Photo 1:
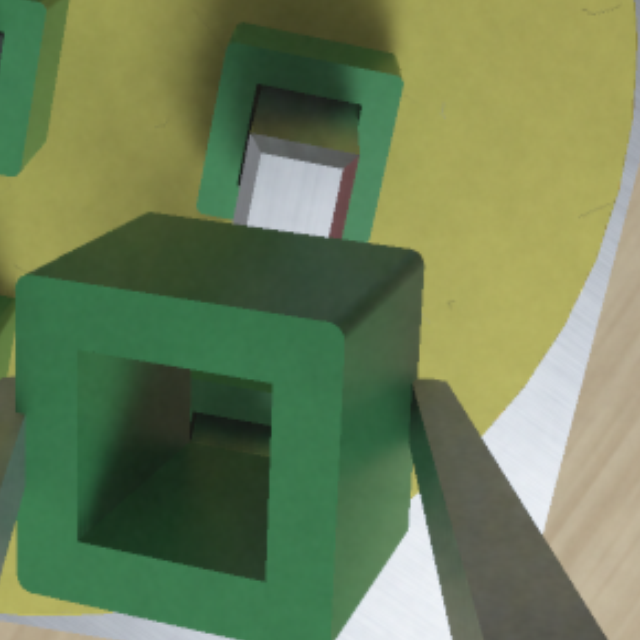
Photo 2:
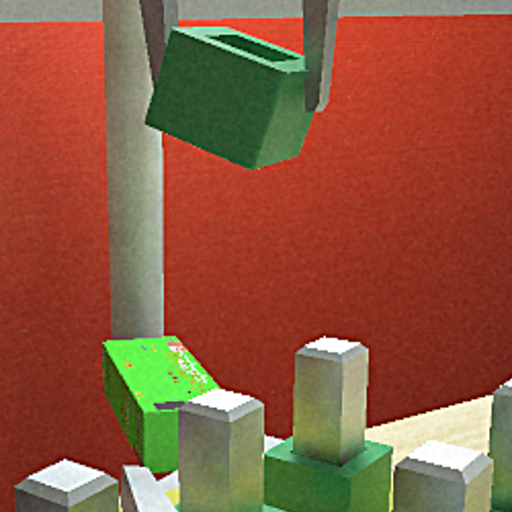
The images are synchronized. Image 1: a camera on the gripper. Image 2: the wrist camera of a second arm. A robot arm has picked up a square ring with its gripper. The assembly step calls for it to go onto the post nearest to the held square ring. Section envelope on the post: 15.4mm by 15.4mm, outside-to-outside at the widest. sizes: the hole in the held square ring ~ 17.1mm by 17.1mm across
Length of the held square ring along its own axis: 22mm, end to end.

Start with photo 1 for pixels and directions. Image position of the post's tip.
(294, 200)
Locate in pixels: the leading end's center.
(273, 373)
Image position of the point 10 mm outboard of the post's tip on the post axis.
(292, 220)
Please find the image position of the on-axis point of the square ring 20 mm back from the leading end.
(180, 456)
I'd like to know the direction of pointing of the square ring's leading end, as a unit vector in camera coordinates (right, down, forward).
[0.30, -0.20, 0.93]
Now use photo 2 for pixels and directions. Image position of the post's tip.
(221, 399)
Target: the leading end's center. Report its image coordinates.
(222, 140)
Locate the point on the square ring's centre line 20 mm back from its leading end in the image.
(250, 55)
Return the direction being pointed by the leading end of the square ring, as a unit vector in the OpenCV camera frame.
[-0.26, 0.86, 0.43]
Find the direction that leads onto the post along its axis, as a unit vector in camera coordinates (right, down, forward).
[0.03, 0.96, 0.26]
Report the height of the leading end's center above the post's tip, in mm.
63.9 mm
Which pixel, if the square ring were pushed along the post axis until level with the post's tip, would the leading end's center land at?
(221, 400)
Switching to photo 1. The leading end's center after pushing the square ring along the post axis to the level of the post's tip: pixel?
(291, 196)
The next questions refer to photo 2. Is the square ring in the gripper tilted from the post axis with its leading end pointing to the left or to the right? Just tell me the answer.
left
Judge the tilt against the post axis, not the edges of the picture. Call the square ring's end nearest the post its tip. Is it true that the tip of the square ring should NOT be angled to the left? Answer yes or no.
yes
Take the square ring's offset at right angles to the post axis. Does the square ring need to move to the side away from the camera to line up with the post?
Yes
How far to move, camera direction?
0.7 mm away from the camera.
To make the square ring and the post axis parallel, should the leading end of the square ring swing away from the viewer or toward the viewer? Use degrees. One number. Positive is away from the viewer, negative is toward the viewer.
-9
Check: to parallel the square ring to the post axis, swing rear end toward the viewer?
no
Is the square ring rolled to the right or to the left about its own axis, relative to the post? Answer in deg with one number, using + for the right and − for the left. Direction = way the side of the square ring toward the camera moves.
+9
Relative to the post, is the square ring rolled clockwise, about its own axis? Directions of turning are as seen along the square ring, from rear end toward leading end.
no
